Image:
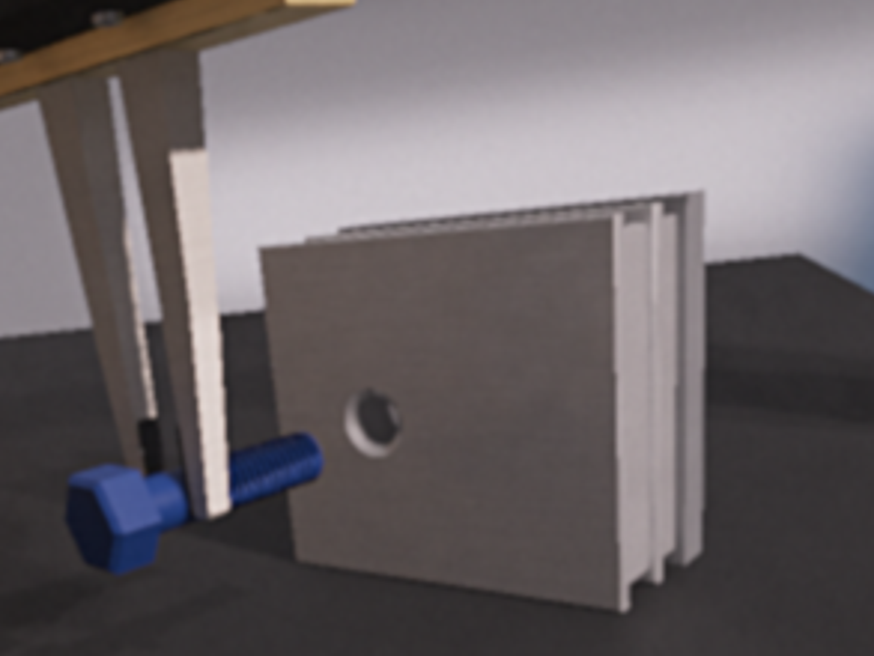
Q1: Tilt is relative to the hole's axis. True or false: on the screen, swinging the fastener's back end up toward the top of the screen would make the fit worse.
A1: True

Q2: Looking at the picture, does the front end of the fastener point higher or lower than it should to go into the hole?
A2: lower

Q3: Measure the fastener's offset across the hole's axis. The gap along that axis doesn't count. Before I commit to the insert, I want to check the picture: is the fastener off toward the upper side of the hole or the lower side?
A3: It's off toward the lower side in the picture.

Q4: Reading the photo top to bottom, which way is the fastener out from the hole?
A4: Toward the bottom

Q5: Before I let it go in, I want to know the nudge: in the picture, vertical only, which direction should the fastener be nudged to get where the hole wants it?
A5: Up

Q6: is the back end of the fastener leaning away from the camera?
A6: yes
